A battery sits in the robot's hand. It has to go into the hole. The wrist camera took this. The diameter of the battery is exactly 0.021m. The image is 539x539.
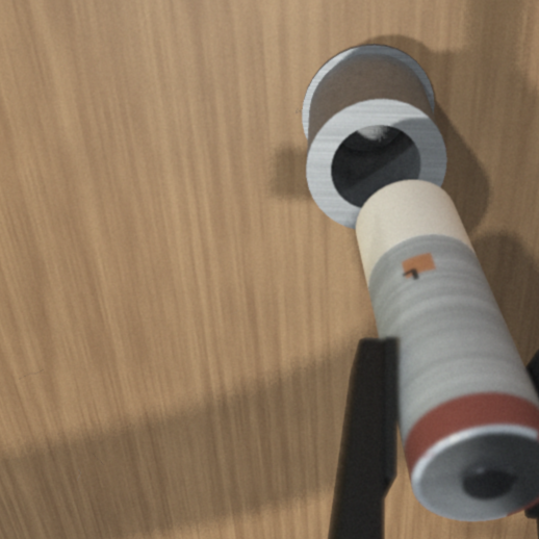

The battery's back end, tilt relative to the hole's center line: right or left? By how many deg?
right, 4°
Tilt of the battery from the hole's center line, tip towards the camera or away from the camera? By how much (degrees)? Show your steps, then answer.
If it were straight, the battery would be seen about 26° from end-on
It's seen about 33° from end-on
Its back end leans 33 - 26 = 7° away from the camera, so its tip points towards the camera
=> towards, 7°
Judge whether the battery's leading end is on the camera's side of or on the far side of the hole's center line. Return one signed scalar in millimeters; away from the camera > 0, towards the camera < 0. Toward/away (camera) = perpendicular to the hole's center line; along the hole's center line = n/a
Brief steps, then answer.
Tip at (405, 223), hole at (375, 168)
Gap along the axis ≈ 29.0 mm
Pushed straight in, it lands at (394, 171)
Its miss has a component of 7.4 px away from the camera
Scale that way ≈ 3.84 px/mm
Offset = 7.4 / 3.84 = 1.9 mm
=> 1.9
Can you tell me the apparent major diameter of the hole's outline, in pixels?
92 px
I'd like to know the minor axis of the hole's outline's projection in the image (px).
83 px
